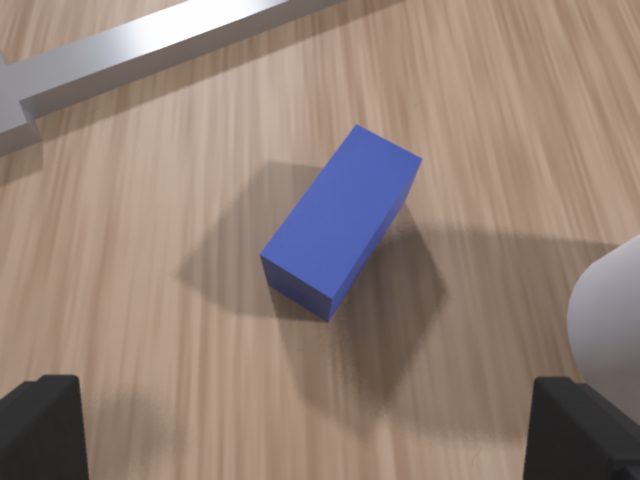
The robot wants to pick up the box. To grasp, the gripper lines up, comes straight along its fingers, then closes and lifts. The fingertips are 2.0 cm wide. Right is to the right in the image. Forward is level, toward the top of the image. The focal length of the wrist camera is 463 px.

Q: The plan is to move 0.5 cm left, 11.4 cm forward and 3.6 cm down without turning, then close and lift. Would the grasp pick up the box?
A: No

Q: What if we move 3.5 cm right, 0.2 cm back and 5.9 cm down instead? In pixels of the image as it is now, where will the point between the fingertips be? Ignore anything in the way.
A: [425, 442]

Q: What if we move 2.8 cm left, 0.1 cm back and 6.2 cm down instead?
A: [215, 438]
